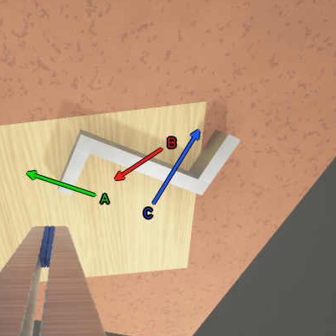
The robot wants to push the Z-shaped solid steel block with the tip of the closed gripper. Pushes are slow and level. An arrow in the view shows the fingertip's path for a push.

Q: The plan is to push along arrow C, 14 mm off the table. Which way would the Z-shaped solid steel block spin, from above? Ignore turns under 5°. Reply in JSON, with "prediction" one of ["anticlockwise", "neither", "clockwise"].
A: {"prediction": "anticlockwise"}
